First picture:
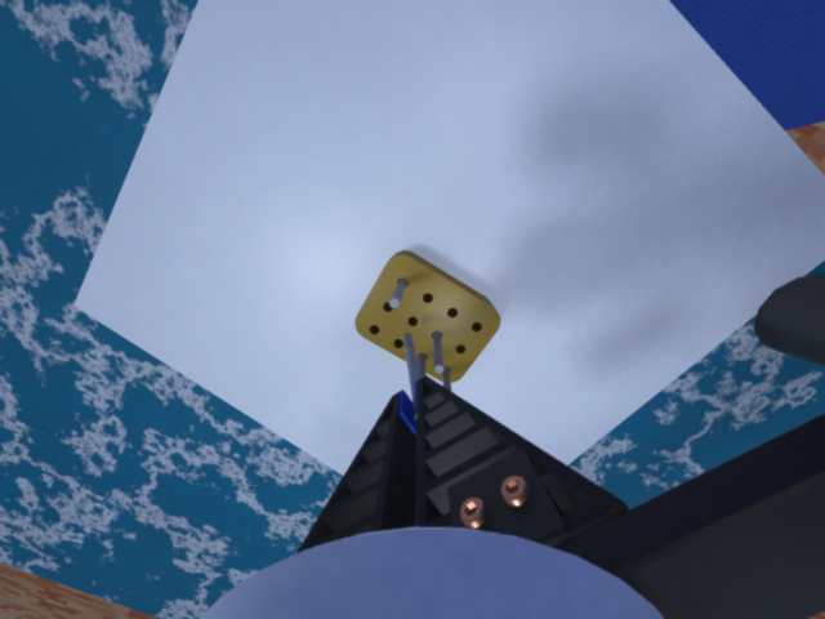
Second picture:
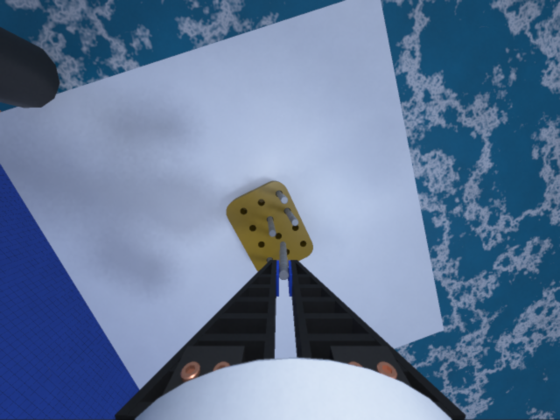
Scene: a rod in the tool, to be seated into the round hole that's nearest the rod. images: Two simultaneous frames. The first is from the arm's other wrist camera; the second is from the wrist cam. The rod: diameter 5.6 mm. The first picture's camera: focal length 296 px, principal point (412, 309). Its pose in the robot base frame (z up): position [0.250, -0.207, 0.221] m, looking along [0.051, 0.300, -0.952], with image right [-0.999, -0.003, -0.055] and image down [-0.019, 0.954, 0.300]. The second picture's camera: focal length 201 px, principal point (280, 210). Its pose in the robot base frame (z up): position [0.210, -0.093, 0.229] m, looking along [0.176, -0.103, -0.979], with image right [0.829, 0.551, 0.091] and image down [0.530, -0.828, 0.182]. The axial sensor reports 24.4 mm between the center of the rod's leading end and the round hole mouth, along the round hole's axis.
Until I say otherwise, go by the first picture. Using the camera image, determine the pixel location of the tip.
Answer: (407, 336)
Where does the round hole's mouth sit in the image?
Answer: (412, 321)
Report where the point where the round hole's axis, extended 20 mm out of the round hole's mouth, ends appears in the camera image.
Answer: (411, 332)
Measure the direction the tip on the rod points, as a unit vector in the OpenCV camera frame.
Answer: [-0.09, -0.34, 0.94]
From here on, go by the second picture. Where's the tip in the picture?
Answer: (283, 244)
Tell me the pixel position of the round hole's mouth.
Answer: (278, 236)
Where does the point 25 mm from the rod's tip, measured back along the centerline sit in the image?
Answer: (283, 251)
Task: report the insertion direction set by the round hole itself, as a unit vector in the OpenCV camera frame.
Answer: [-0.09, -0.18, 0.98]
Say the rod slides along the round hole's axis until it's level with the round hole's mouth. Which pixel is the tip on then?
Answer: (280, 236)
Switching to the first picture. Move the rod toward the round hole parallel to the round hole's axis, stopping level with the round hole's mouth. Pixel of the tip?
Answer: (410, 323)
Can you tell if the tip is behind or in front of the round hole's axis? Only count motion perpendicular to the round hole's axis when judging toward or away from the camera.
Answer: behind
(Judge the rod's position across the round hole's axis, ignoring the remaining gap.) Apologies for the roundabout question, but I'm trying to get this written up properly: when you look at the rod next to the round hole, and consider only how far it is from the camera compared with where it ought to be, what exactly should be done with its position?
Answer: Move it closer to the camera
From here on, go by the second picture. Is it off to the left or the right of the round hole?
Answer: right
